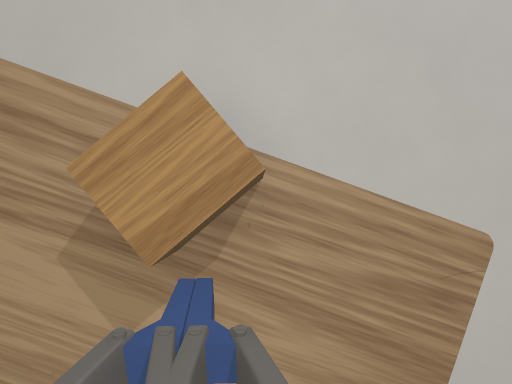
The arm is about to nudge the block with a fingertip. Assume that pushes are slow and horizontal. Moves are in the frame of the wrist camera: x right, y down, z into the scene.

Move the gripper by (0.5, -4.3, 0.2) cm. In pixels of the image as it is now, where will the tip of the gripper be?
(209, 195)

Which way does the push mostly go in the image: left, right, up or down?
up

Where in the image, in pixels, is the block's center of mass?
(178, 174)

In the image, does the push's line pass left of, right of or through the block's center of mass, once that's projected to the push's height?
Right of it

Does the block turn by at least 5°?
Yes.
